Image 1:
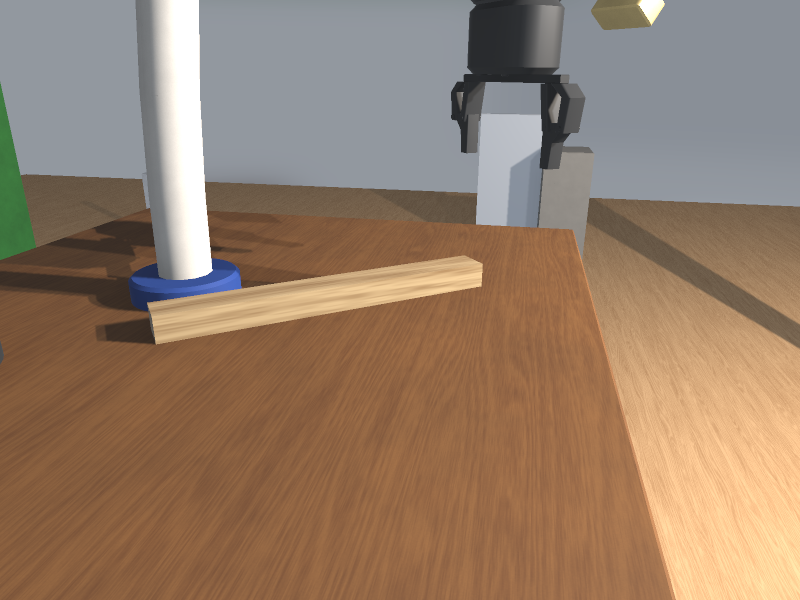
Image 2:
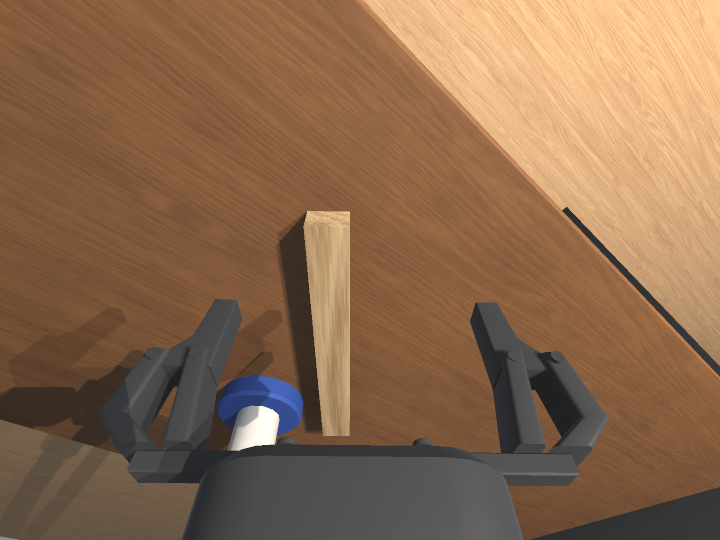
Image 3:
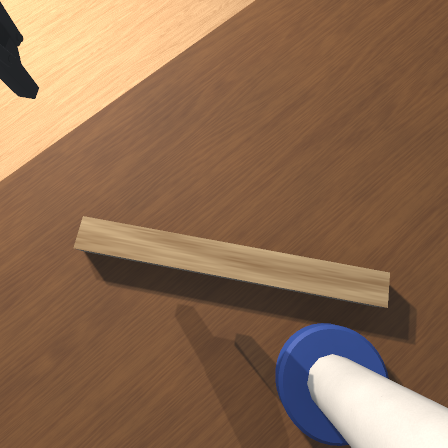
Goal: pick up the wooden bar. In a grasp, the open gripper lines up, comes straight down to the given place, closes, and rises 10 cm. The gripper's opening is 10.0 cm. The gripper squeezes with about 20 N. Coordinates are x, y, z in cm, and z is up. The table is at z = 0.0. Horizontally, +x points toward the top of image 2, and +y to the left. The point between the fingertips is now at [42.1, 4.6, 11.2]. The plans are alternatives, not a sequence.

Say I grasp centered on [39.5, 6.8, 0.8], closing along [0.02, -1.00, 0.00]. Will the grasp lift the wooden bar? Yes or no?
Yes

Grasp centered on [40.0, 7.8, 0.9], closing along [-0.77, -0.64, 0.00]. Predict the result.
It slips out as the fingers close.

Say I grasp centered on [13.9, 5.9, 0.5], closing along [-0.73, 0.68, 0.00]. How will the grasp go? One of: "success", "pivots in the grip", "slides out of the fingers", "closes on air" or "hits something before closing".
slides out of the fingers

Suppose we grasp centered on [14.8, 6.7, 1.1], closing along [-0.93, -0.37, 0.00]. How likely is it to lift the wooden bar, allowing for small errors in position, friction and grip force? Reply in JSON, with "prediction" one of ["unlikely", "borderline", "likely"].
{"prediction": "unlikely"}

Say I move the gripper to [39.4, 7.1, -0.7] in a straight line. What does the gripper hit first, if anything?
The table

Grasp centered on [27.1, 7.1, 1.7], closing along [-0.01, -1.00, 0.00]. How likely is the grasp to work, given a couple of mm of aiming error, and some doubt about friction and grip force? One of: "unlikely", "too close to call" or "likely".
likely

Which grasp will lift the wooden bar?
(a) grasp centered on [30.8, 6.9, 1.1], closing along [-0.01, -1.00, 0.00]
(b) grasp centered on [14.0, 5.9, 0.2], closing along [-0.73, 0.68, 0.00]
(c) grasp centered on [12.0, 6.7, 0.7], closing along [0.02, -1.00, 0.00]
(a)

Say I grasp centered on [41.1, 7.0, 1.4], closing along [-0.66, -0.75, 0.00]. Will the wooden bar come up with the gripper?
No

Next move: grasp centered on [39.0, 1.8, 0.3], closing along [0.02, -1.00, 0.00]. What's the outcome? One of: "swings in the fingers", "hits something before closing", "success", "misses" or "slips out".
hits something before closing

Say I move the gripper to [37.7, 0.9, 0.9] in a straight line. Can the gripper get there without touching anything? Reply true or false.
false
